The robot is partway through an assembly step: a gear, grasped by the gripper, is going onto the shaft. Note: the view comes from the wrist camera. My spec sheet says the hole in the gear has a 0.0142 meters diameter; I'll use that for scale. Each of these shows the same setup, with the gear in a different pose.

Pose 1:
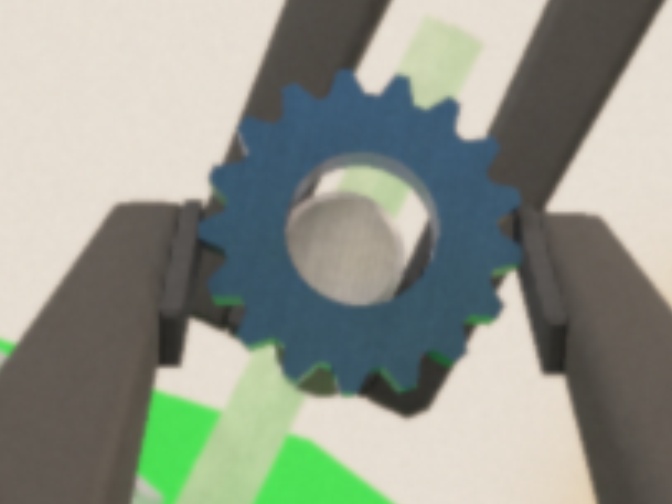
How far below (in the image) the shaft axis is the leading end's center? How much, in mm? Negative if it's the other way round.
-1.3
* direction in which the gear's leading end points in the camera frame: [-0.06, 0.25, 0.97]
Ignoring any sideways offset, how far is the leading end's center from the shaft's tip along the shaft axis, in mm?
Hard to tell when looking along the axis: about 0 to 5 mm. A side view would help.

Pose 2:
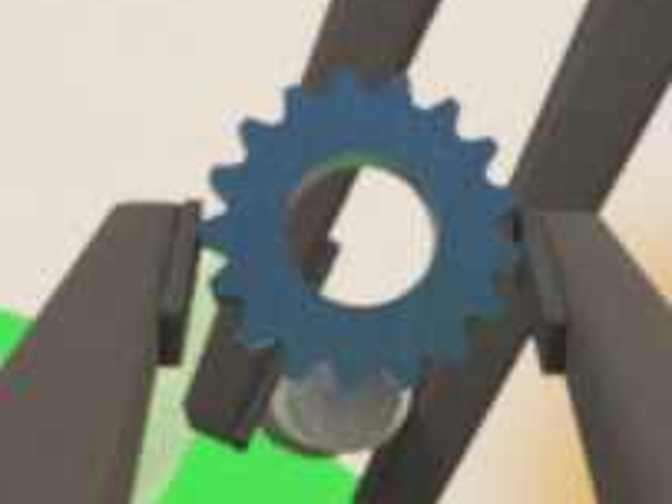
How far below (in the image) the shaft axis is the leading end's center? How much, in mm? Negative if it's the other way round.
-14.1
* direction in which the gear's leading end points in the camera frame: [-0.06, 0.25, 0.97]
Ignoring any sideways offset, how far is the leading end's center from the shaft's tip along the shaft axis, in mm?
Hard to tell when looking along the axis: about 0 to 16 mm. A side view would help.

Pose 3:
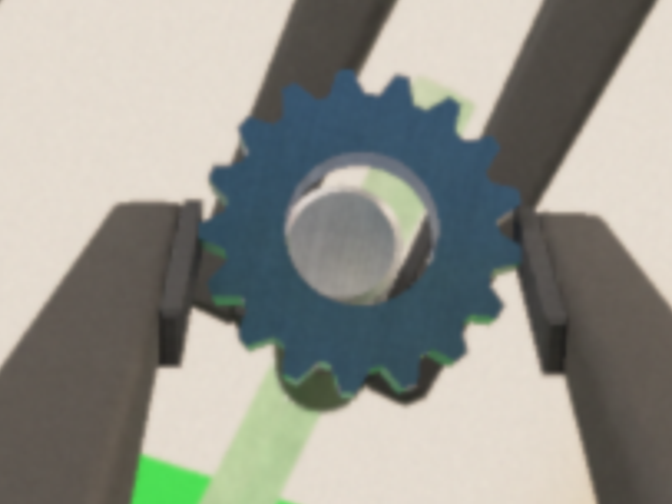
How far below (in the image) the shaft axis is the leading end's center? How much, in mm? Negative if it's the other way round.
+1.5
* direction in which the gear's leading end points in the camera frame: [-0.06, 0.25, 0.97]
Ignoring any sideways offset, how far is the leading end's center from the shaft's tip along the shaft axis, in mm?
Hard to tell when looking along the axis: about 0 to 16 mm. A side view would help.

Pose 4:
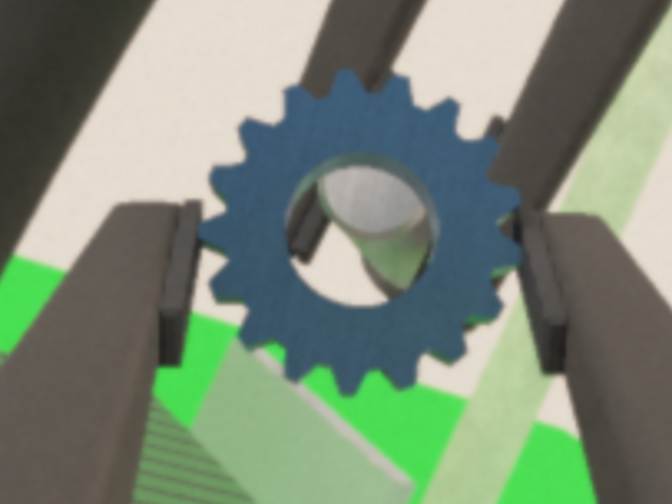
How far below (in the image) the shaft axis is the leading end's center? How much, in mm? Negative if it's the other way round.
+8.9
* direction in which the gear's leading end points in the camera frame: [-0.06, 0.25, 0.97]
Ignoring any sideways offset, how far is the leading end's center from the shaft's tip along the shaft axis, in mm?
Hard to tell when looking along the axis: about 3 to 24 mm. A side view would help.

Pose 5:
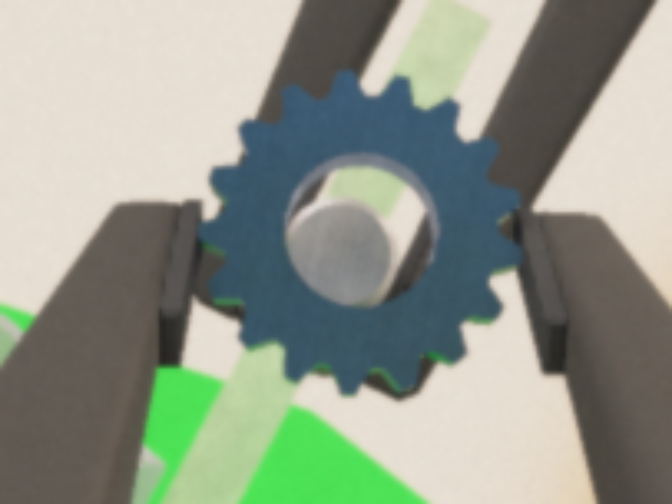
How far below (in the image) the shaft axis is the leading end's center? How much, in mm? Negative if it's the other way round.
+0.8
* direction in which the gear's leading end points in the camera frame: [-0.06, 0.23, 0.97]
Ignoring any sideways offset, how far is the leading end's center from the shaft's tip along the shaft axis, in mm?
Hard to tell when looking along the axis: about 5 to 25 mm. A side view would help.

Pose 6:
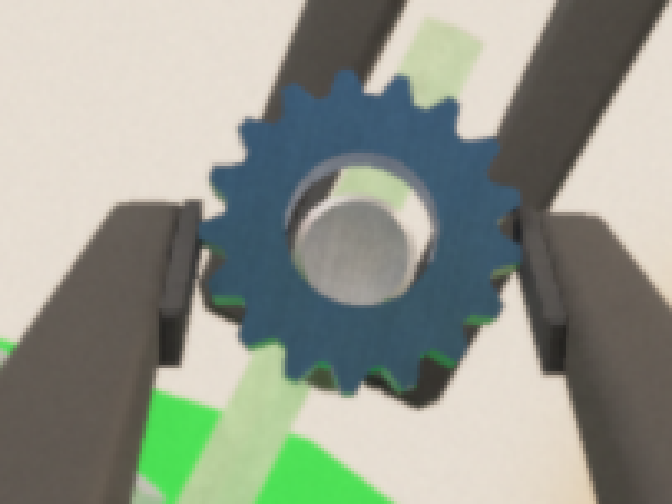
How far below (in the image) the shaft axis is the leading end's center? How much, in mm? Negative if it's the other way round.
0.0
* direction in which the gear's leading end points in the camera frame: [-0.06, 0.25, 0.97]
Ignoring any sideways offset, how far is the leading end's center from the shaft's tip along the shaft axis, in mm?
Hard to tell when looking along the axis: about 0 to 15 mm. A side view would help.

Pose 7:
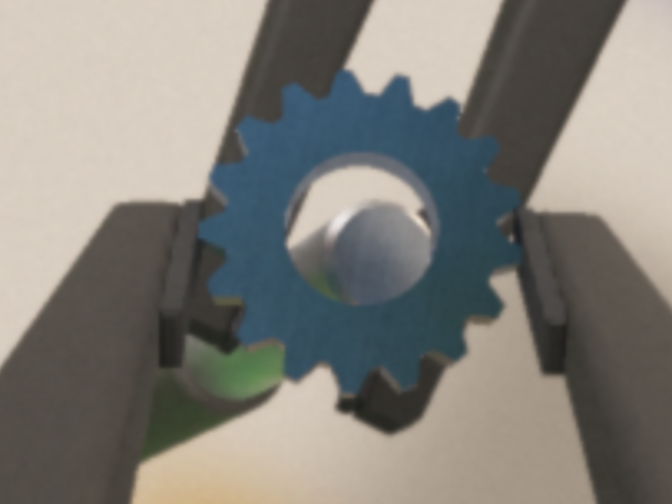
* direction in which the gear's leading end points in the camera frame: [-0.06, 0.25, 0.97]
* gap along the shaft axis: 6.9 mm

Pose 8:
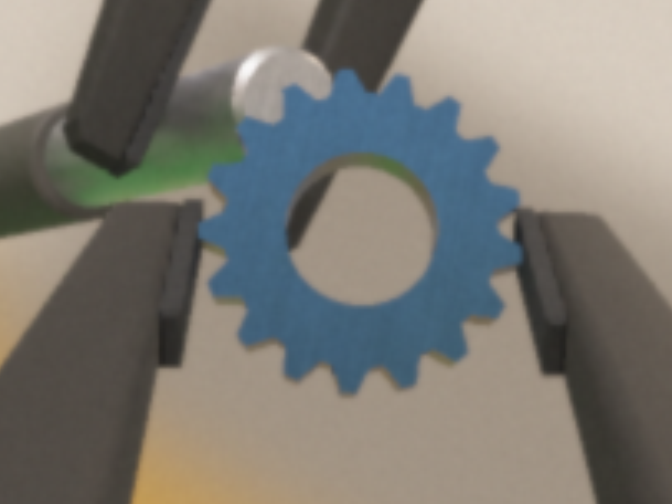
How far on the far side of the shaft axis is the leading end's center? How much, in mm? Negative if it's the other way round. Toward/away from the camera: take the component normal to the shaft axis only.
-3.7
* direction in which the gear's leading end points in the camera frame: [-0.06, 0.25, 0.97]
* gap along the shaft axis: 14.6 mm
